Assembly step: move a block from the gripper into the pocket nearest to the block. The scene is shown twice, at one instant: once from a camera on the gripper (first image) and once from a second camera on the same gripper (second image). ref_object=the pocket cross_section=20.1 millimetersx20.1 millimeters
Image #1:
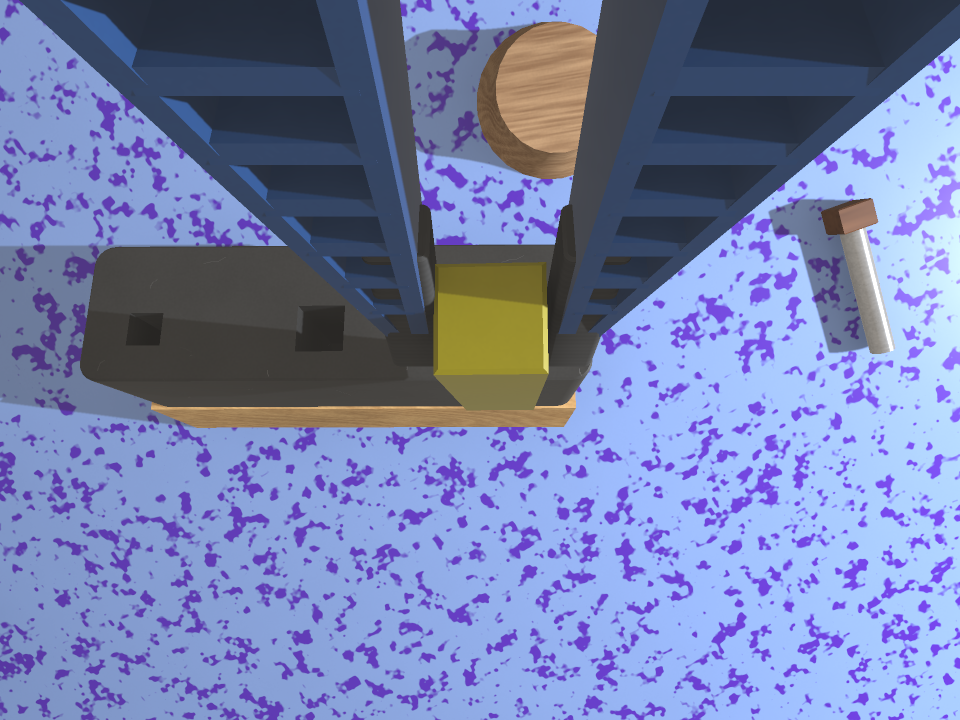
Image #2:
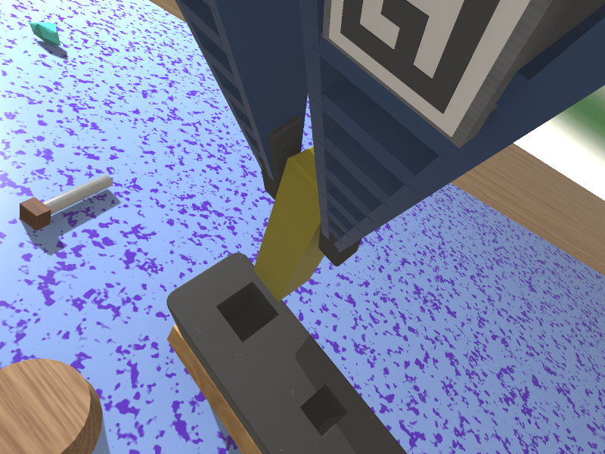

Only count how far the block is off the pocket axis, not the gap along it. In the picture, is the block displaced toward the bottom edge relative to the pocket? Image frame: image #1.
Yes

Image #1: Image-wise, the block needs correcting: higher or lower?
Higher

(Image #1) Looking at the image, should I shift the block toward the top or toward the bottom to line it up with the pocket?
Shift it toward the top of the image.

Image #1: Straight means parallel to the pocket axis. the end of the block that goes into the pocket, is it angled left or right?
right

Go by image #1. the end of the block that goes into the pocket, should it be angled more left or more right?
left

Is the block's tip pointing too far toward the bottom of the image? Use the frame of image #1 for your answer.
No
